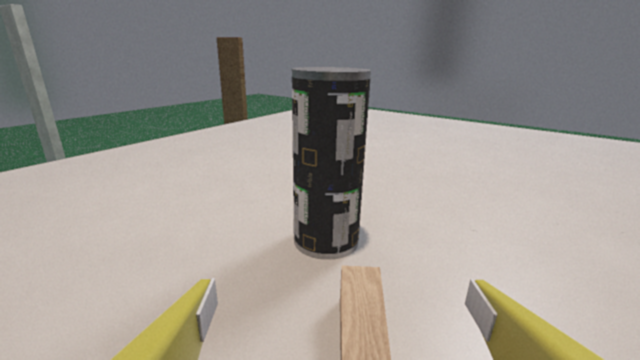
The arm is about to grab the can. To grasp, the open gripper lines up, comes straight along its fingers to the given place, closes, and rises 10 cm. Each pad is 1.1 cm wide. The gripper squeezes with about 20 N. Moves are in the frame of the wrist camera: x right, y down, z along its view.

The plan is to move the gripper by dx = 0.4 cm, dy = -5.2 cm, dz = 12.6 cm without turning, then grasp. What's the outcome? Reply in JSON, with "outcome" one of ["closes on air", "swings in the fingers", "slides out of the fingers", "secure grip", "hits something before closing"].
{"outcome": "secure grip"}

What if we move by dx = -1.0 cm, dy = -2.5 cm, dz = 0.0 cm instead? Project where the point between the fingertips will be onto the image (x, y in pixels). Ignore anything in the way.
[314, 221]

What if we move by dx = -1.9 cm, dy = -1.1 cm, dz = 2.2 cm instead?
[293, 246]

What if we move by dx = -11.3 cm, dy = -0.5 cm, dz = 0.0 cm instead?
[23, 276]

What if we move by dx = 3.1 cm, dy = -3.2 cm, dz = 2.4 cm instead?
[412, 197]

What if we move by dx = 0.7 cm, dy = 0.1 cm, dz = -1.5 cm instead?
[369, 311]
